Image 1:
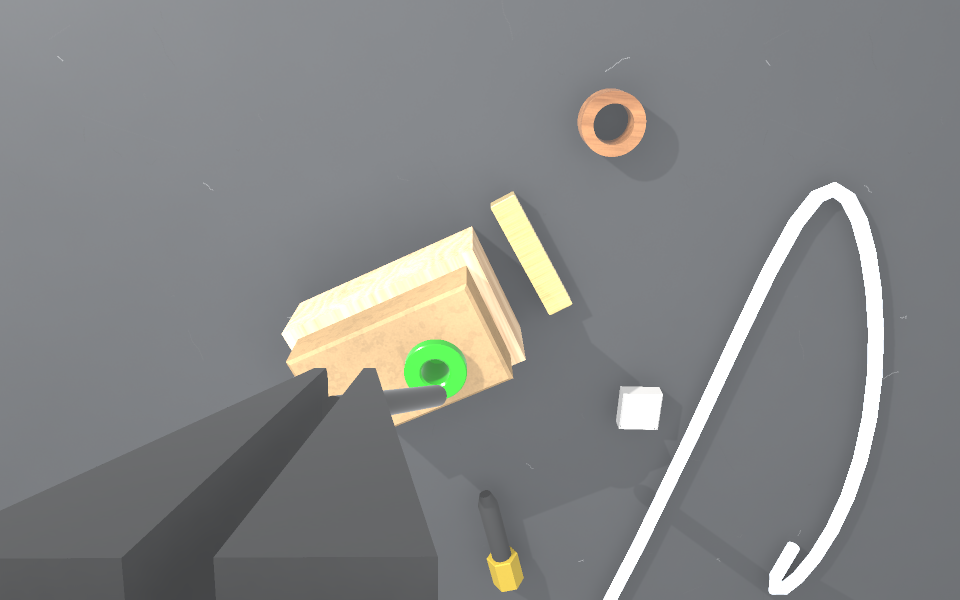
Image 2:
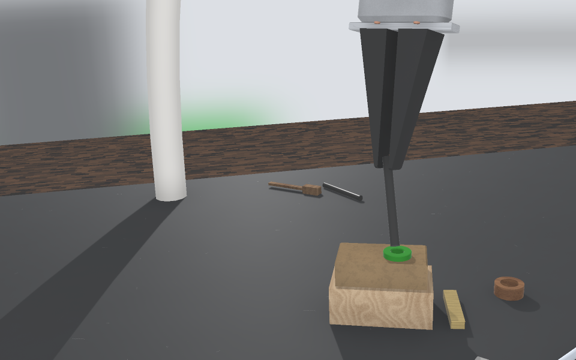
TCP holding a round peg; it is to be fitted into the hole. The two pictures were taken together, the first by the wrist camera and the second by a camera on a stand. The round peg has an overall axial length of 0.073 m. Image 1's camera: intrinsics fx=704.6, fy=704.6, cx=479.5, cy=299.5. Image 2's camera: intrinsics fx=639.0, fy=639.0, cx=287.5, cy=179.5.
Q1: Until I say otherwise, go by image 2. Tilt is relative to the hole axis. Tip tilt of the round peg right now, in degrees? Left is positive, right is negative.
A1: -6°
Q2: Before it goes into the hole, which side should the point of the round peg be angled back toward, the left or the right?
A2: It should be angled back toward the left.
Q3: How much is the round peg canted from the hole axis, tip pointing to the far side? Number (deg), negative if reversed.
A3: -31
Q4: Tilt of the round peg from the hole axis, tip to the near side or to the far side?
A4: near side
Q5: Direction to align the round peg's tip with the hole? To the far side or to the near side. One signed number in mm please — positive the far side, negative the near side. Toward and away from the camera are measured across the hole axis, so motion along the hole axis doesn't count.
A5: 5
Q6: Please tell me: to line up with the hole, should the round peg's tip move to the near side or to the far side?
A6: far side
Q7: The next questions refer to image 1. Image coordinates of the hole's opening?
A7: (435, 373)
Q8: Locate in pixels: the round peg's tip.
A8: (436, 395)
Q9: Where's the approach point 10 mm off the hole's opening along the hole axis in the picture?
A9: (434, 386)
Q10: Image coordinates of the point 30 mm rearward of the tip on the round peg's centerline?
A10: (402, 400)
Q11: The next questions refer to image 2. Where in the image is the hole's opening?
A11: (397, 250)
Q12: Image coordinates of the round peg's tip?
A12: (395, 245)
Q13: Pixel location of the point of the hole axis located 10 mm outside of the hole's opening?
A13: (397, 239)
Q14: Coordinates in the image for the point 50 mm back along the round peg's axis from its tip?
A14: (389, 184)
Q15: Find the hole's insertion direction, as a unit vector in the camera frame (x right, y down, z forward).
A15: [0.04, 0.95, 0.30]
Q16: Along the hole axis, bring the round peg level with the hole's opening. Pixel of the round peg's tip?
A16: (395, 253)
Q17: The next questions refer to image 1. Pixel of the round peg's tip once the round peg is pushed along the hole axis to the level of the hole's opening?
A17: (437, 386)
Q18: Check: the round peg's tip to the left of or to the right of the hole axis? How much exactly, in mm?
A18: right, 1 mm
